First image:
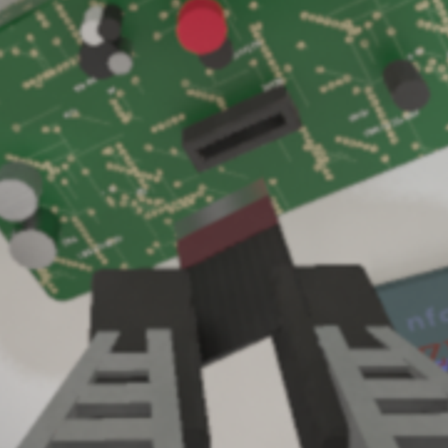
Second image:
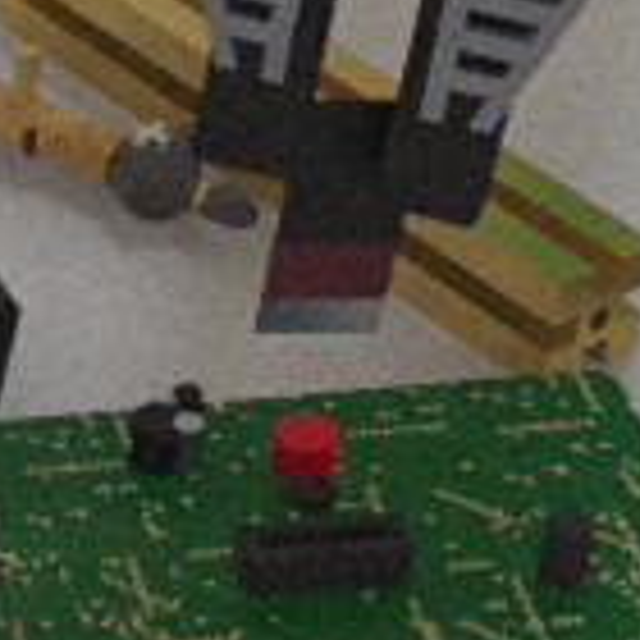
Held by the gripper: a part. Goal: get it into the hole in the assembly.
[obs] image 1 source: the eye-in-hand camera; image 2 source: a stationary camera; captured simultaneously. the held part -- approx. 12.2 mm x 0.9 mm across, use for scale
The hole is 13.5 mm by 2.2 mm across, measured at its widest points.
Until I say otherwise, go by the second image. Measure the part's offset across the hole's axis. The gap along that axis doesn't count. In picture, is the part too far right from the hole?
No
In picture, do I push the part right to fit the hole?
Yes
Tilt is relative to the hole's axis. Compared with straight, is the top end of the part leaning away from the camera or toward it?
Away
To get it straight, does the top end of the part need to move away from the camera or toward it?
Toward
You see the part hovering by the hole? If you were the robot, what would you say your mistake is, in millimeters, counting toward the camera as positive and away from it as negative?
-3.8 mm
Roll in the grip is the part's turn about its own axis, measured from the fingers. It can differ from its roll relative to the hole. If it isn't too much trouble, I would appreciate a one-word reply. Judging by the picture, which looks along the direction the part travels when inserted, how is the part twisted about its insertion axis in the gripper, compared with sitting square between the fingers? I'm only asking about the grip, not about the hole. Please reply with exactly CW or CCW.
CCW
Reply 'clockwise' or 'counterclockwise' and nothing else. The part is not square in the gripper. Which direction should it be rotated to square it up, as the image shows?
clockwise
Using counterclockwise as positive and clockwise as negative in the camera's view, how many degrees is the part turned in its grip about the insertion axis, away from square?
+29.2°
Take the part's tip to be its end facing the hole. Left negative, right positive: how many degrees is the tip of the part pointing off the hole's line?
-5.2°
